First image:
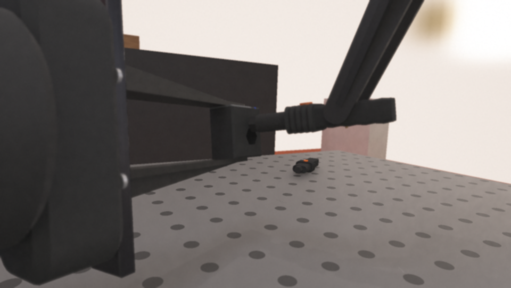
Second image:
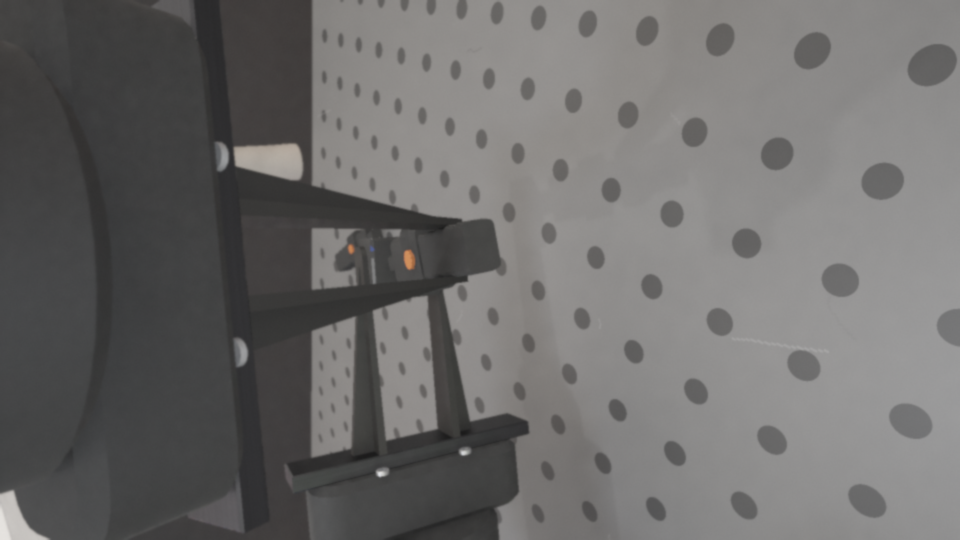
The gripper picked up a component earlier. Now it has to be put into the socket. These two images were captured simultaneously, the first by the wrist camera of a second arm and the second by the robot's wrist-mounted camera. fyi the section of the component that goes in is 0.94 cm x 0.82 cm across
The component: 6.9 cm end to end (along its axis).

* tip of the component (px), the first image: (252, 124)
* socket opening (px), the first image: (251, 136)
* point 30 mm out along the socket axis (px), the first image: (301, 132)
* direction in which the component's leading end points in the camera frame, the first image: [-0.85, 0.05, 0.53]
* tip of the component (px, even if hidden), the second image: (398, 262)
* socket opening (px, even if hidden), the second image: (413, 259)
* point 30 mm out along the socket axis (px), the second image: (445, 261)
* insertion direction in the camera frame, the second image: [-0.46, -0.04, 0.89]
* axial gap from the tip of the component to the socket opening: 1.5 mm
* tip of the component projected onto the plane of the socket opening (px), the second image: (397, 262)
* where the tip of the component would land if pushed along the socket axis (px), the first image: (250, 124)
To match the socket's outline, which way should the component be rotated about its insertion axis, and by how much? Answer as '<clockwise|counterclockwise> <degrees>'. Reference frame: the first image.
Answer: clockwise 6
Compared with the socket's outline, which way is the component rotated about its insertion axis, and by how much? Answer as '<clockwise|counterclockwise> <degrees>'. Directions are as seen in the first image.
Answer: counterclockwise 6
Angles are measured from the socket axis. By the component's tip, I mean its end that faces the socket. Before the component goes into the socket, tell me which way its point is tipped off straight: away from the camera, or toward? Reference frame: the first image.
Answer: Toward
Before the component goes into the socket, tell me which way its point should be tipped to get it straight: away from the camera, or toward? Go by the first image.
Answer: Away
